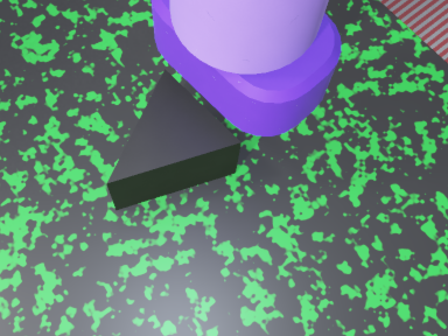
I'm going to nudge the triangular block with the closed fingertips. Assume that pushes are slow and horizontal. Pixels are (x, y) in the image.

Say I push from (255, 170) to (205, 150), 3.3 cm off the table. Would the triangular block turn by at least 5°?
Yes.
